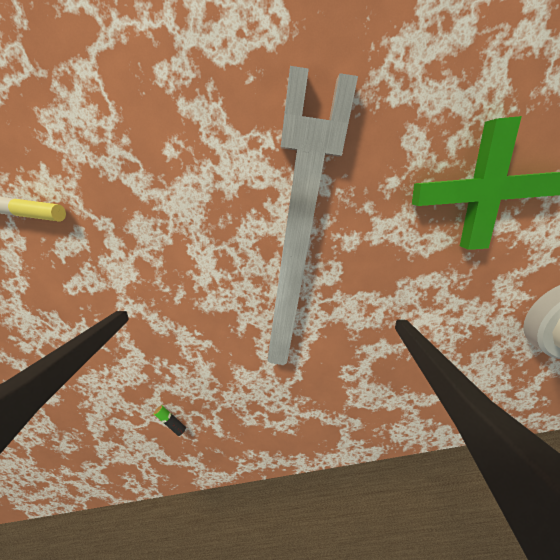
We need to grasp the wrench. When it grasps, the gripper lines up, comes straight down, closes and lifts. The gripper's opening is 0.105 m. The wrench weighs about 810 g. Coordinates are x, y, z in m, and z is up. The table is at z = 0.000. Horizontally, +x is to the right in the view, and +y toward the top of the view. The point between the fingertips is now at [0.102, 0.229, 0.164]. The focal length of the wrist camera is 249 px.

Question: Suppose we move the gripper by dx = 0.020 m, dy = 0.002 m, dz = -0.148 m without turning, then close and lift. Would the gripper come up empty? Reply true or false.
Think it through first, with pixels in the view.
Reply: Open fingertips: [242, 231] and [354, 234]
Their height above the table: 0.016 m
Way in: clear.
Between the pads: nothing. They close 0.002 m short of it.
Answer: true

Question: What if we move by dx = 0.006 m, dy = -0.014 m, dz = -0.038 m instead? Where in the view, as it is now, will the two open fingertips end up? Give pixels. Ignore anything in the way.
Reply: [184, 301] and [374, 306]

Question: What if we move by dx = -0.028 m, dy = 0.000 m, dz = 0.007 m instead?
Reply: [43, 324] and [326, 333]

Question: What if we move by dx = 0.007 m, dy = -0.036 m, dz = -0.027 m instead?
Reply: [185, 346] and [377, 352]

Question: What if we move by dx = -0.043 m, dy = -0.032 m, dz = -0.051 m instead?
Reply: [121, 315] and [285, 320]

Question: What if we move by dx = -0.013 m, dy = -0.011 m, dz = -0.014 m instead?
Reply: [124, 318] and [350, 325]

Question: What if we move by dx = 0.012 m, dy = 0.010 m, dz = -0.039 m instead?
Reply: [190, 259] and [392, 264]

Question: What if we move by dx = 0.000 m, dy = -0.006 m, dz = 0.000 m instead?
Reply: [131, 329] and [392, 337]

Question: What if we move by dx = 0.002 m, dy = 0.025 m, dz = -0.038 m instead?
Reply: [165, 232] and [377, 236]
